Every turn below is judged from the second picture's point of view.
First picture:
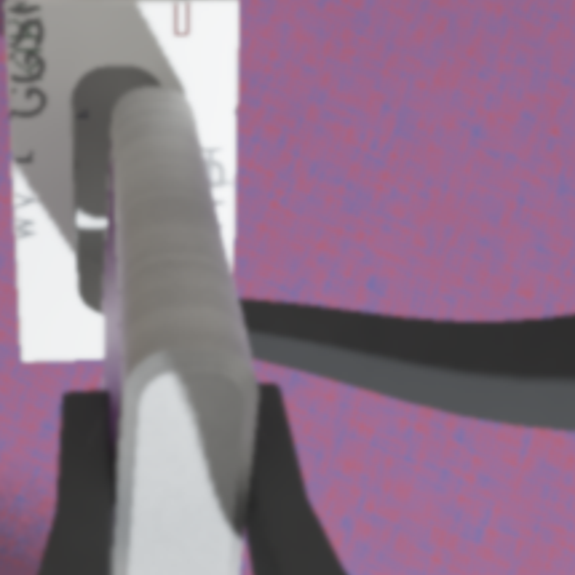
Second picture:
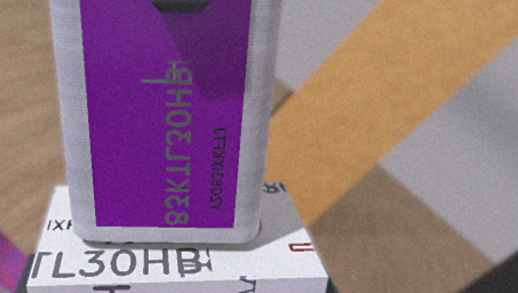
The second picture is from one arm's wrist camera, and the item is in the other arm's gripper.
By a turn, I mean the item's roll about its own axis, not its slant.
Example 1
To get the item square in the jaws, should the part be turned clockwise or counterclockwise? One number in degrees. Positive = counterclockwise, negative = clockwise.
3.7
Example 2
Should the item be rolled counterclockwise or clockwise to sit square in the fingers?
Counterclockwise
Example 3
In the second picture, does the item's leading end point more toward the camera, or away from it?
Away
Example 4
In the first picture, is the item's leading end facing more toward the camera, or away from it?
Away
